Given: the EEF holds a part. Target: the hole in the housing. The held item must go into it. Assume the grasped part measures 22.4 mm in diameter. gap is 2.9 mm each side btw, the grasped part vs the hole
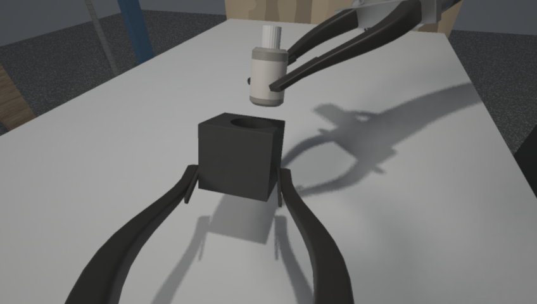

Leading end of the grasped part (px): [266, 103]
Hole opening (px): [252, 122]
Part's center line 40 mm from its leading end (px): [271, 37]
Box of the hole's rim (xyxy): [230, 118, 273, 128]
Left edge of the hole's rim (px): [230, 121]
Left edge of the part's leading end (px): [252, 102]
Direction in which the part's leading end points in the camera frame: [-0.08, 0.92, 0.38]
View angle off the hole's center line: 76.7°
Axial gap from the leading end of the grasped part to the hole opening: 12.4 mm
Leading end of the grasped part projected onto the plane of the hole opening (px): [264, 122]

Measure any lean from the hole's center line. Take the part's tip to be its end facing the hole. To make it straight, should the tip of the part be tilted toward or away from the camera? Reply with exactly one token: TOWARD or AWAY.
TOWARD

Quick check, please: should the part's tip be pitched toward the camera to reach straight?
Yes

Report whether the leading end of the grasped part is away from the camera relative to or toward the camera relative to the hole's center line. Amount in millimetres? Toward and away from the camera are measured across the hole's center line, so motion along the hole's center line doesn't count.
Hard to tell from this view: probably between 3.0 mm away and 15.0 mm away. A closer look or another angle would help.

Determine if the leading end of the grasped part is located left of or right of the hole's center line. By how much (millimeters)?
Right, 8.4 mm

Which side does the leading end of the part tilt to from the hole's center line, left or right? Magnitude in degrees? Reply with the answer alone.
Right, 0.3°
